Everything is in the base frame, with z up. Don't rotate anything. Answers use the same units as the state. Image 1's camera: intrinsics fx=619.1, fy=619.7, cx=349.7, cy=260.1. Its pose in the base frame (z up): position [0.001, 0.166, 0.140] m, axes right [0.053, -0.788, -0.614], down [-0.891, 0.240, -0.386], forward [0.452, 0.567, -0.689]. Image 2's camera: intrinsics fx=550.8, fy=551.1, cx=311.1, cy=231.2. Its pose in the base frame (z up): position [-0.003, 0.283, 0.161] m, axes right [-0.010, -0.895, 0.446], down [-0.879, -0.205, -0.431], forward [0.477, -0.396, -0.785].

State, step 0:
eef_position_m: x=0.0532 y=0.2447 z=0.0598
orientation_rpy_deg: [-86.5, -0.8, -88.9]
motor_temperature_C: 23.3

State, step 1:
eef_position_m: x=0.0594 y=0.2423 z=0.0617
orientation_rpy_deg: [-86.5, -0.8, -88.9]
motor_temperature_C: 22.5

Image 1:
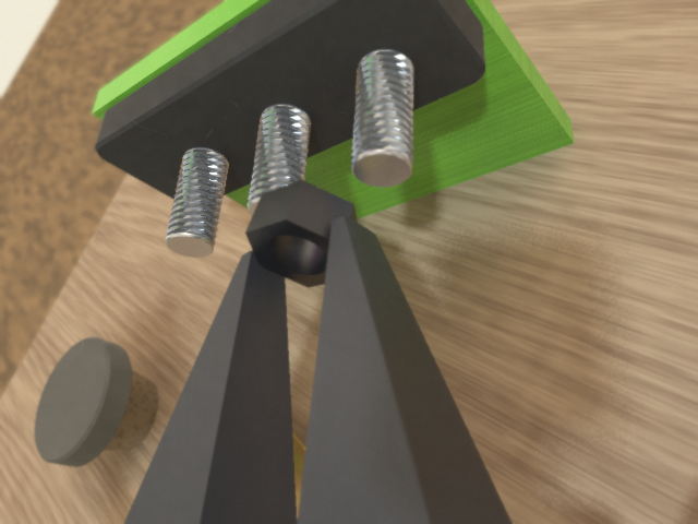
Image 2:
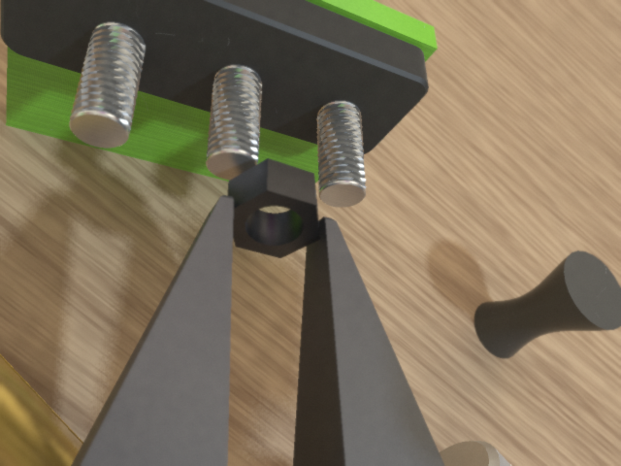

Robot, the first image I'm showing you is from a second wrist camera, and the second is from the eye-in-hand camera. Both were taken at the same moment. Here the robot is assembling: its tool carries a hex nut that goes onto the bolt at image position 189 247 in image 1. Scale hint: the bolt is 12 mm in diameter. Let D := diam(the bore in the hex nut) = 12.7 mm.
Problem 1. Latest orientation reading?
[-86.5, -0.8, -88.9]

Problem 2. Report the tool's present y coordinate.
0.2423 m

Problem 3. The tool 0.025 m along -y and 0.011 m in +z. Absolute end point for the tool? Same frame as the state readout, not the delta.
x=0.0594 y=0.2173 z=0.0727

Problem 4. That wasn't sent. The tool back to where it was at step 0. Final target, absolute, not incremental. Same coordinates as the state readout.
x=0.0532 y=0.2447 z=0.0598
